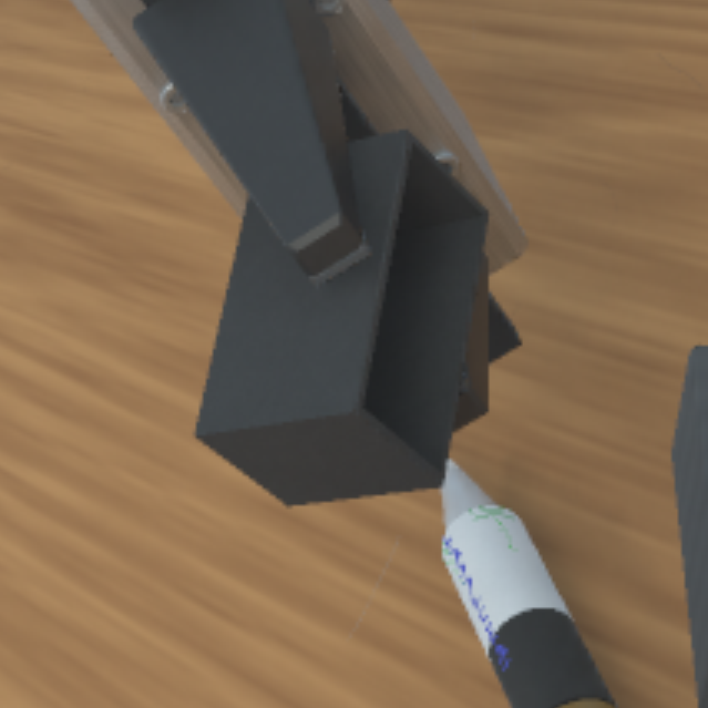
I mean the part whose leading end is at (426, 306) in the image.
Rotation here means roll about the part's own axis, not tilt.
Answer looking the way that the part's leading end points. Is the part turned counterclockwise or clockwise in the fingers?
clockwise
